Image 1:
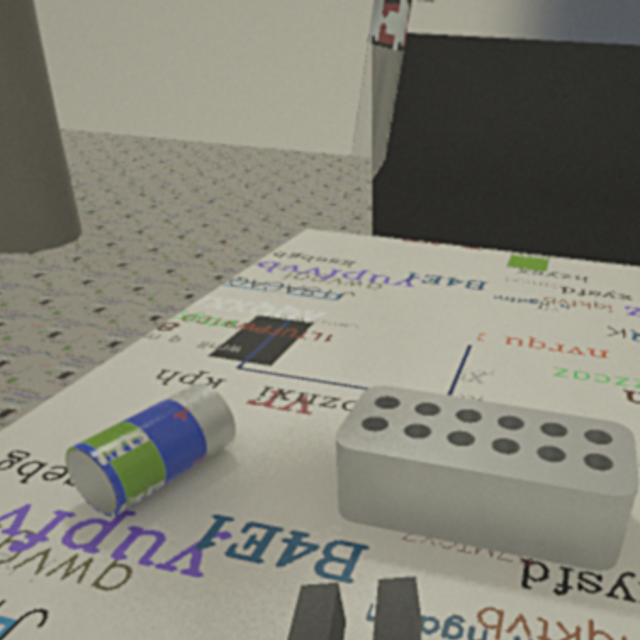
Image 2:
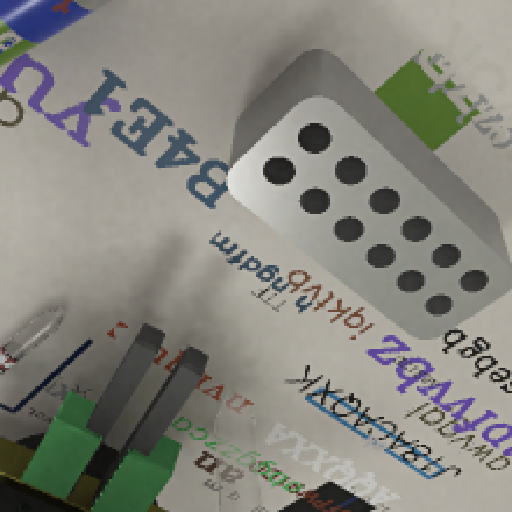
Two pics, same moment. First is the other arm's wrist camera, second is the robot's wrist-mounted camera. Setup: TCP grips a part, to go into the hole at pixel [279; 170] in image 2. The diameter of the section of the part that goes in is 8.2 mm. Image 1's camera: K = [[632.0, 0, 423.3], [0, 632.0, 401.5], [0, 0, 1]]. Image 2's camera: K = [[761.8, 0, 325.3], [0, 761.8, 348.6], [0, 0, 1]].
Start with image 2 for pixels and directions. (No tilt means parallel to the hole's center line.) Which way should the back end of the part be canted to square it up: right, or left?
It should be canted left.
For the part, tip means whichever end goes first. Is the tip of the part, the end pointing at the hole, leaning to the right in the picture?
No
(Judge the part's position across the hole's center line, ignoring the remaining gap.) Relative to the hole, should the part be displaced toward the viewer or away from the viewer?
Toward the viewer
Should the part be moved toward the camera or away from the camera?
toward the camera
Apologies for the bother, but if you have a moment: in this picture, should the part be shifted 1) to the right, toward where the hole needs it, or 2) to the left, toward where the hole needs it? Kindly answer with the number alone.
1
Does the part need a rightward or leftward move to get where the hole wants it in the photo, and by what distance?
Rightward, 6.6 mm
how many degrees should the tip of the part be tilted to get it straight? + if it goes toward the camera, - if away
-6°
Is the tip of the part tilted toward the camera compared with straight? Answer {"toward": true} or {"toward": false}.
{"toward": true}
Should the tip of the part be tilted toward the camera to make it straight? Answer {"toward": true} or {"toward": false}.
{"toward": false}
